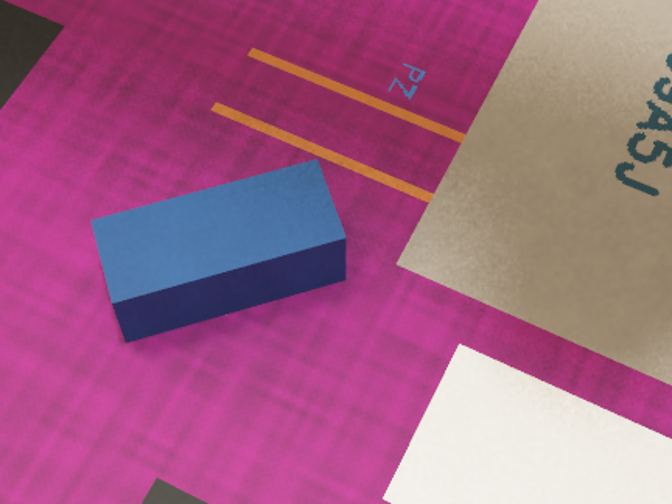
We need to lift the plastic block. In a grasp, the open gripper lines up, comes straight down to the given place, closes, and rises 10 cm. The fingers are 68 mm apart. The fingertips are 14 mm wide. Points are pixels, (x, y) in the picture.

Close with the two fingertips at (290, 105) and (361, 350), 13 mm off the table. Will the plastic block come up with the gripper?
Yes.
